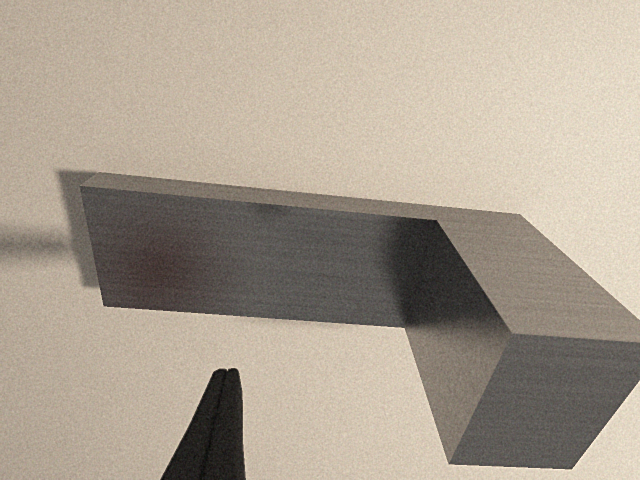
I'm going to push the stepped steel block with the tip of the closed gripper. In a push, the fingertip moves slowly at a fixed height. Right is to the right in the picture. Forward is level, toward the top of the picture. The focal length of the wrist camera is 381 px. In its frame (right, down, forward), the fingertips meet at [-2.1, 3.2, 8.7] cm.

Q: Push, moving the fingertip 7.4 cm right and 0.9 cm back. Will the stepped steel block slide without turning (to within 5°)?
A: Yes

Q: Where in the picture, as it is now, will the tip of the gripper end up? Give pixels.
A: [539, 396]

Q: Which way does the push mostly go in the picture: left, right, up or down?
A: right

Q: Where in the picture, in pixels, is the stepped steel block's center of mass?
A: [397, 293]

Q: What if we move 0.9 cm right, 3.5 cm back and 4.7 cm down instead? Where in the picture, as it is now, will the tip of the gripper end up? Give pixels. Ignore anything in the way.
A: [286, 342]
